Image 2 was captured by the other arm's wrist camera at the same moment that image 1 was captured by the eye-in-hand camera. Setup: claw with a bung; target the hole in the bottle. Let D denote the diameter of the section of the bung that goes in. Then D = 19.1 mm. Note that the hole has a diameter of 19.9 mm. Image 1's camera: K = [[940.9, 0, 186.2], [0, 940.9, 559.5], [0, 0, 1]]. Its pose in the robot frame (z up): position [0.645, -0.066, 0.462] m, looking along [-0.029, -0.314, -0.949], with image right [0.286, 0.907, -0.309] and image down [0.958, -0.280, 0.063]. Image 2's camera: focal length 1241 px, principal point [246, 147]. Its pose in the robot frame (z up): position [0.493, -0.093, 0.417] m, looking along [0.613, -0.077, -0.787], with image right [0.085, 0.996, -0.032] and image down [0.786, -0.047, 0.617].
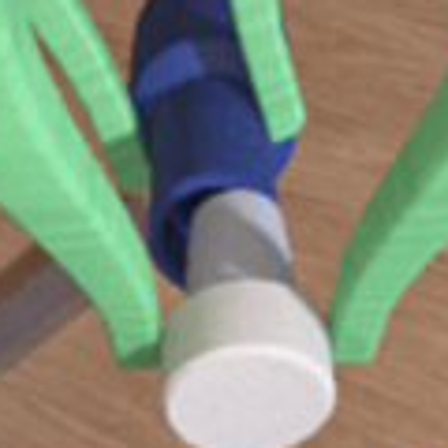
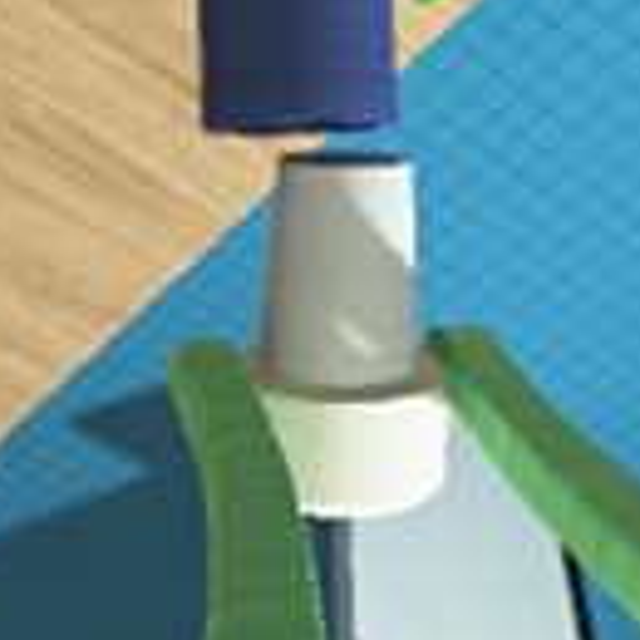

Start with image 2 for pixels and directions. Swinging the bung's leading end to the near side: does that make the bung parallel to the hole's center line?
No

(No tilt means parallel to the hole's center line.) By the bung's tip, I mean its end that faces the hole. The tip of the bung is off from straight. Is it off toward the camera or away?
toward

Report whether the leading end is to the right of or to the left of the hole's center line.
Right

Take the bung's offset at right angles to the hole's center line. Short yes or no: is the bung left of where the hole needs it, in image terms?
No

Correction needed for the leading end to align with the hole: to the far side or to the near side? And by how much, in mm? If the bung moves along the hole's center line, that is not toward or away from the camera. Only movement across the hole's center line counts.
2.4 mm to the far side

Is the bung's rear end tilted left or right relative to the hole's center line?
Left

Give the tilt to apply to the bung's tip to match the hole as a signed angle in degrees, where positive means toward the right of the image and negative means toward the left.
-4°
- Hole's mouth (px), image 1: [214, 238]
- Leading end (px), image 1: [236, 228]
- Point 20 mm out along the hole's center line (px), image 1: [215, 303]
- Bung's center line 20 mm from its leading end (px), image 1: [242, 314]
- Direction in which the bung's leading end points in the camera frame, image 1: [-0.02, -0.87, 0.49]
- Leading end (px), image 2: [343, 158]
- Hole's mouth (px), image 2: [299, 129]
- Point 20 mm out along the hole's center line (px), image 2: [304, 292]
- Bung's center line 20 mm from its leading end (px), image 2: [338, 320]
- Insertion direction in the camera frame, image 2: [-0.03, -1.00, 0.07]
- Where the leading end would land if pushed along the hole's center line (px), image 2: [342, 125]
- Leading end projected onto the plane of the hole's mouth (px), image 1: [236, 216]
